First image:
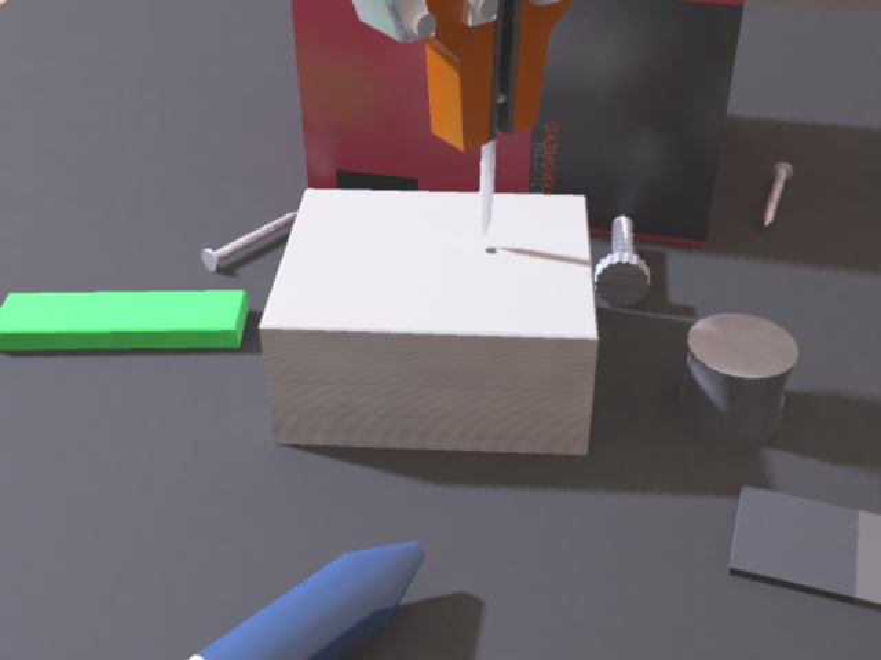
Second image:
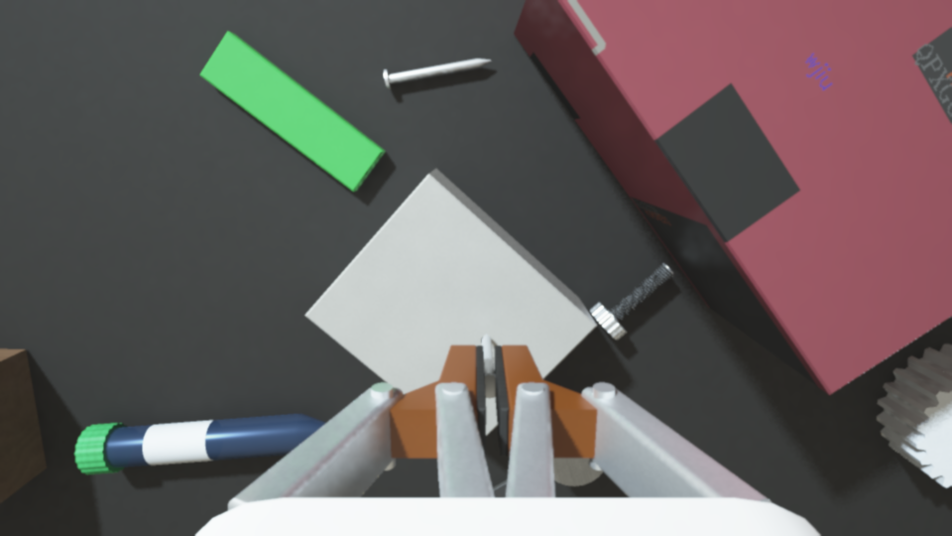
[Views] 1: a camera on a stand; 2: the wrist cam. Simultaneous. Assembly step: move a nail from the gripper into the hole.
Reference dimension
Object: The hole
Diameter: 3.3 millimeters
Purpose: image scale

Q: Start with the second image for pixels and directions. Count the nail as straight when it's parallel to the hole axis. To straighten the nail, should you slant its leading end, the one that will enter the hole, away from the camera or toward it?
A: away

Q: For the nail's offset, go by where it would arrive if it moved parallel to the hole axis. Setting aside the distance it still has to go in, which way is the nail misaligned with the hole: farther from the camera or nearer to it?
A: Nearer
